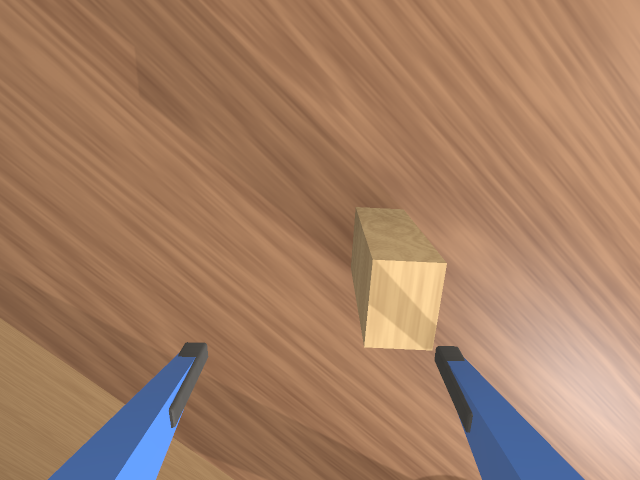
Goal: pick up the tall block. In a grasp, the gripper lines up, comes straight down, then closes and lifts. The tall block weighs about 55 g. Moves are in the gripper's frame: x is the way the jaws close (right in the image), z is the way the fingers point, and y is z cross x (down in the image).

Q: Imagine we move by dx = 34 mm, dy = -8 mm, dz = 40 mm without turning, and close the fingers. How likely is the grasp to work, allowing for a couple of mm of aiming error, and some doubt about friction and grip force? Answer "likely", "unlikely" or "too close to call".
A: likely

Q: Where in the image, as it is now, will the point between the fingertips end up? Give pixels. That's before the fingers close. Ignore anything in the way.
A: [391, 290]

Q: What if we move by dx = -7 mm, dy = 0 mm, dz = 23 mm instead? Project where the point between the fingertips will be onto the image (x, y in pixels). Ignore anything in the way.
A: [306, 322]

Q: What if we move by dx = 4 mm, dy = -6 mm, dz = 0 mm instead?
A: [330, 339]

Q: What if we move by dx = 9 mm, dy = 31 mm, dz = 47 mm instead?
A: [336, 349]

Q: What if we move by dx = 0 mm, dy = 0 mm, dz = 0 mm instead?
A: [320, 351]

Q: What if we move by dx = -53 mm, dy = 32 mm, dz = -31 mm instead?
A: [170, 477]

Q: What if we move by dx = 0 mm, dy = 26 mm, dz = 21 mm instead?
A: [321, 371]

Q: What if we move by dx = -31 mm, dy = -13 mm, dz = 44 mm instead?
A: [261, 275]

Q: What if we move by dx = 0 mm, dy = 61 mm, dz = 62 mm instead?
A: [320, 375]
